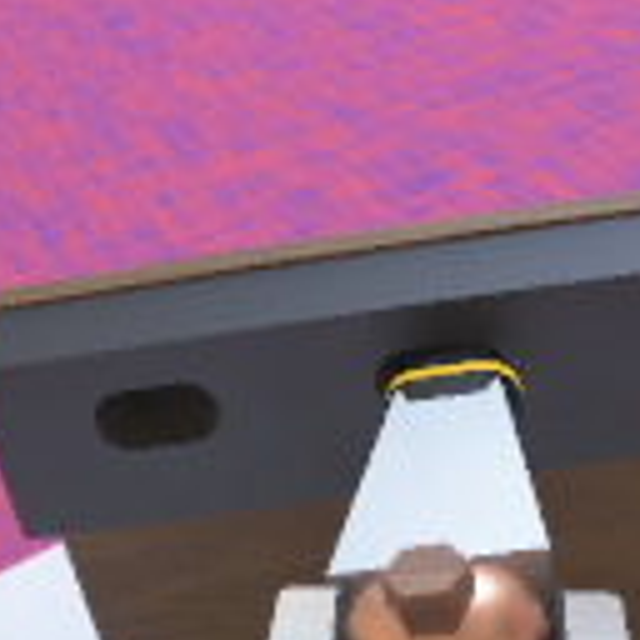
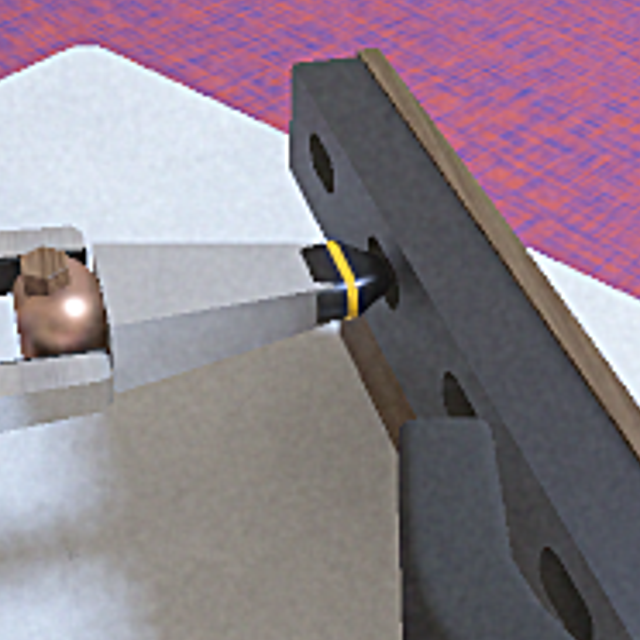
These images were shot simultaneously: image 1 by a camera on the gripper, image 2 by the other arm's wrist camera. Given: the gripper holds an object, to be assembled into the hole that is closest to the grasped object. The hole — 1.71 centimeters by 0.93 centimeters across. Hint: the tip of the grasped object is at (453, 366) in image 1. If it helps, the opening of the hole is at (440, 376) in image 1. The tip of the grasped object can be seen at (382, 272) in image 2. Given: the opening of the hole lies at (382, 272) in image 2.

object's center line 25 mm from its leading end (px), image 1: (452, 477)
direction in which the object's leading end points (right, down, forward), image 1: [0.00, -0.56, 0.83]
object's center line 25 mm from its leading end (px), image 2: (248, 294)
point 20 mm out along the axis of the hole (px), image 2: (277, 290)
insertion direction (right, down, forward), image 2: [0.94, -0.13, 0.31]
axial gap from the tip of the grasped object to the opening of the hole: 0.9 mm
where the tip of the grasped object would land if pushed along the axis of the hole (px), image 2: (387, 272)
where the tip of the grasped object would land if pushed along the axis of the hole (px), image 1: (453, 362)
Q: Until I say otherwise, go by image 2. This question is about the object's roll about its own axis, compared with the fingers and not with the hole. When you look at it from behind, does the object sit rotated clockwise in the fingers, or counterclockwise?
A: counterclockwise
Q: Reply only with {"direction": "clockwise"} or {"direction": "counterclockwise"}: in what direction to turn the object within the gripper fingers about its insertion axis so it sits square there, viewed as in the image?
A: {"direction": "clockwise"}
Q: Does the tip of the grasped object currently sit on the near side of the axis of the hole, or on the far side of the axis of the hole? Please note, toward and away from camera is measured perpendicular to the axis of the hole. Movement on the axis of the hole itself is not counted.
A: near side
